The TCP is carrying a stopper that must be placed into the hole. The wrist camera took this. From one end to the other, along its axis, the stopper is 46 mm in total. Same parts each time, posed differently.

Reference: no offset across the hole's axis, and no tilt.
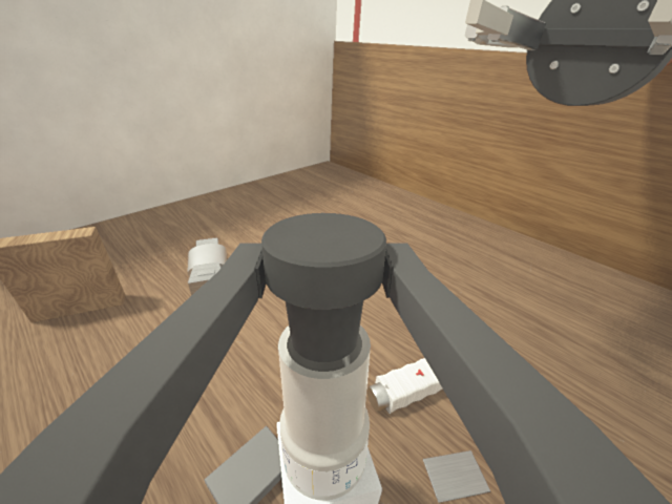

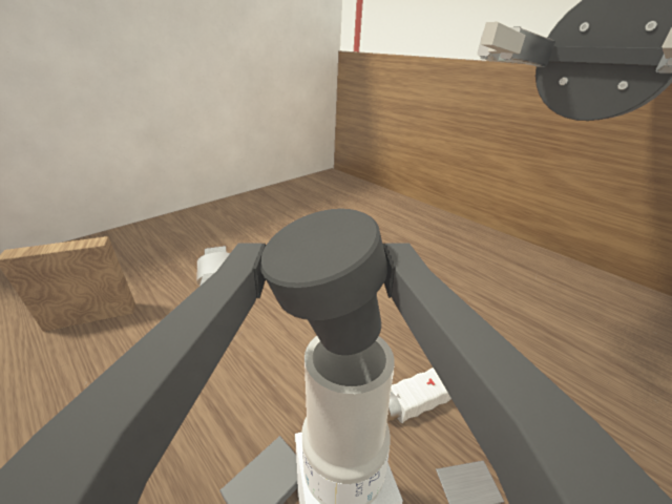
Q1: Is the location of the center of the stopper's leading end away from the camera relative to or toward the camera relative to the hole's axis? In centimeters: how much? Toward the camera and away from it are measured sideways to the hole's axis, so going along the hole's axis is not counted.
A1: Away, 0.57 cm

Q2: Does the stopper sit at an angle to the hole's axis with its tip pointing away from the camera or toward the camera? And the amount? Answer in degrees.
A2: Away, 11°

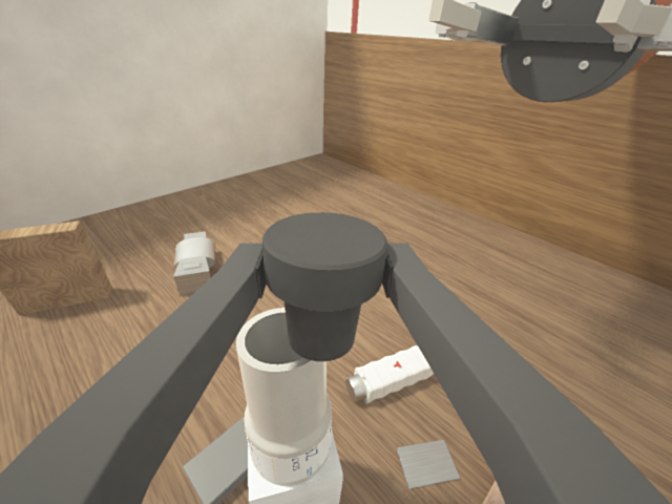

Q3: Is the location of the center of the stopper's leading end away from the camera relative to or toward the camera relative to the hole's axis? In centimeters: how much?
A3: Toward, 0.61 cm

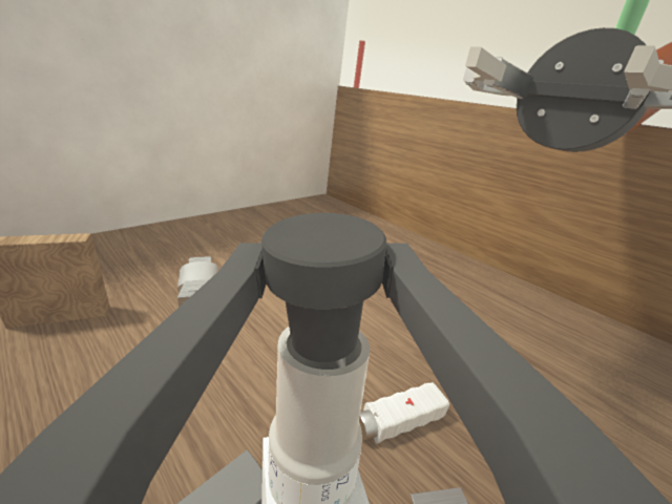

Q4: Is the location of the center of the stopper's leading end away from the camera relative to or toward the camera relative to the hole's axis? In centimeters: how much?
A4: 0.00 cm

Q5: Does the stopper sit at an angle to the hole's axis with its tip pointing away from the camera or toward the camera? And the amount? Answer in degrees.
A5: Away, 7°

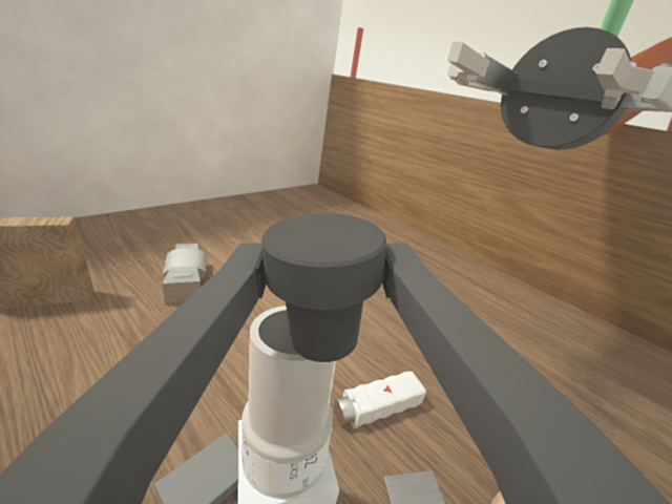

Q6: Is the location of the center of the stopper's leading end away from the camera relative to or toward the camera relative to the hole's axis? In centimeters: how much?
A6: Toward, 0.57 cm

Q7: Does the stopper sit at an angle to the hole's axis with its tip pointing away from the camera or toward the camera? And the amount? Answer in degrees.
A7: Away, 5°

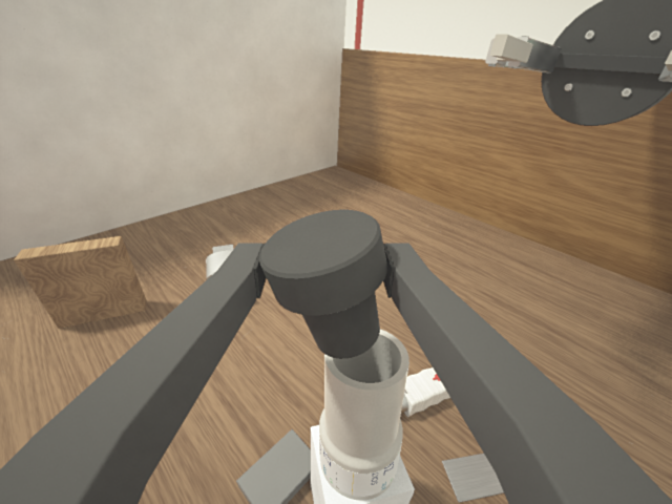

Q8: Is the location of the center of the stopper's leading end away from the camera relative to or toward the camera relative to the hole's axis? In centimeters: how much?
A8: Toward, 0.45 cm

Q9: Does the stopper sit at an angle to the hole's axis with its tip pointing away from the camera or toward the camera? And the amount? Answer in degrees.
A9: Away, 6°

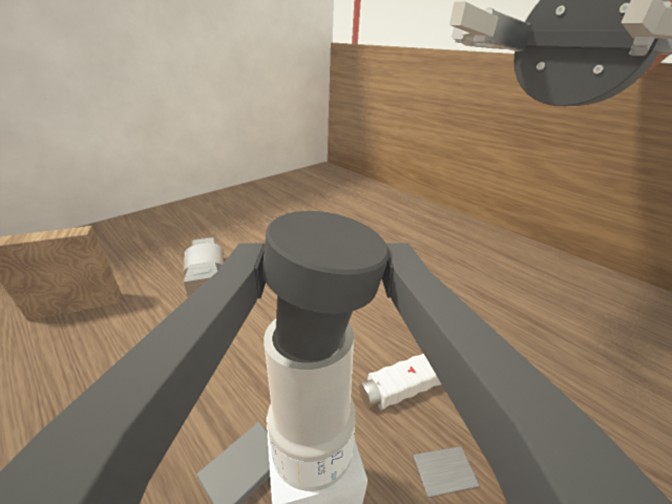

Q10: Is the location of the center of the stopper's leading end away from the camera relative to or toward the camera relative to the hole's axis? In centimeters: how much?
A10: Toward, 0.25 cm

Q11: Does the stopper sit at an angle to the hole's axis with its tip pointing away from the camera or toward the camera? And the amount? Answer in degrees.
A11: Away, 4°

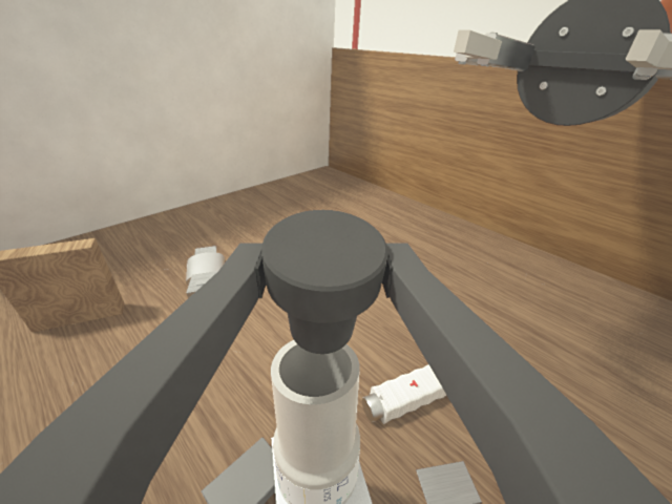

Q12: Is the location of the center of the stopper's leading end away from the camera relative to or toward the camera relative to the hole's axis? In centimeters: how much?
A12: Away, 0.85 cm

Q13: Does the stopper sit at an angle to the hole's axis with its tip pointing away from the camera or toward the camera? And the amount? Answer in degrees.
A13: Away, 13°
